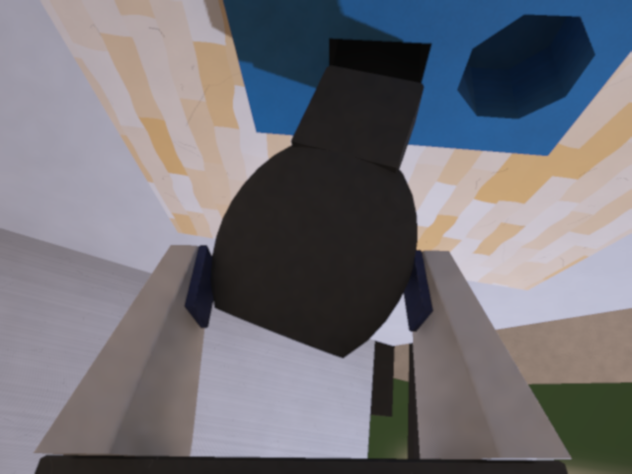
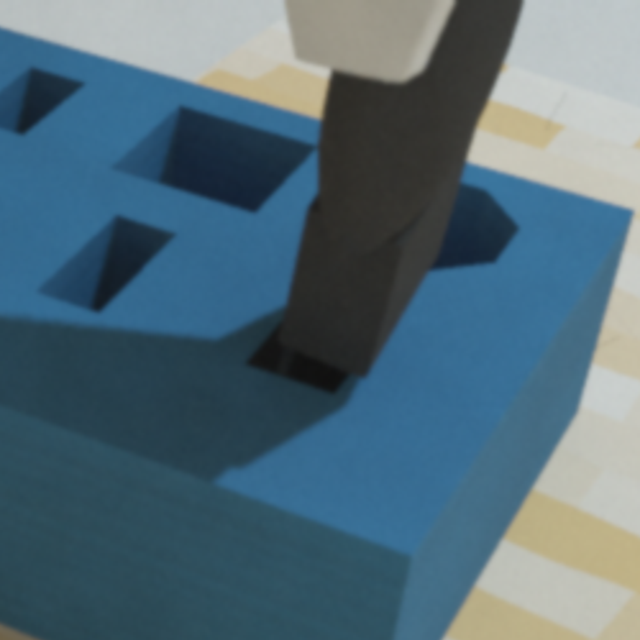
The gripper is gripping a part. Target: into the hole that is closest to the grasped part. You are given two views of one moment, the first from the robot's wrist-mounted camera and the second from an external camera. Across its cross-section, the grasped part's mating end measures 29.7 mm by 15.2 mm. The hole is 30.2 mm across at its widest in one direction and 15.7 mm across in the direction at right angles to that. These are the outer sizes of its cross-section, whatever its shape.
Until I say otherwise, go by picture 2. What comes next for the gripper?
Tilt the part's rear end 3° left and 14° away from the camera, pivoting on its tip. Shift the part 0.42 cm left and 0.13 cm away from the camera. Then guide it straight in.

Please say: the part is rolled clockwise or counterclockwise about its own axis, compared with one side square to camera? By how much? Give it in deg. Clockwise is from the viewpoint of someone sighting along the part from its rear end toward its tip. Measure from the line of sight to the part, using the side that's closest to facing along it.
Clockwise, 12°

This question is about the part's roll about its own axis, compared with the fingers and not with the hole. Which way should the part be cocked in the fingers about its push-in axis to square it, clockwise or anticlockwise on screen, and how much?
clockwise, 7°

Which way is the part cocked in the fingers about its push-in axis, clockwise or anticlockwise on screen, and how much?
anticlockwise, 7°
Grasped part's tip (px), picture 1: (373, 93)
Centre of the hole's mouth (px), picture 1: (376, 65)
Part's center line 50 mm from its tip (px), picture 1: (317, 230)
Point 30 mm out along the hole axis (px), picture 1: (369, 133)
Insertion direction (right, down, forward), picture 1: [0.15, -0.86, 0.48]
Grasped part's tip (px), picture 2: (357, 303)
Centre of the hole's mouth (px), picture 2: (325, 334)
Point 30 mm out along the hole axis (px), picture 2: (353, 169)
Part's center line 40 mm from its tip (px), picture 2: (408, 112)
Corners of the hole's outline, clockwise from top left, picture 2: (317, 277), (403, 305), (334, 394), (244, 364)
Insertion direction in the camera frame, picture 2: [-0.04, 0.74, 0.67]
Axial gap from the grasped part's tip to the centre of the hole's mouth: 0.74 cm
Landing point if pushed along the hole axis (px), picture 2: (350, 342)
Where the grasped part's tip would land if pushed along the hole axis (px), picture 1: (375, 78)

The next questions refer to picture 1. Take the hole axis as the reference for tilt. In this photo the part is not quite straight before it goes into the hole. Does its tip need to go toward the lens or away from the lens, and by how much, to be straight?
Away from the lens, 7°
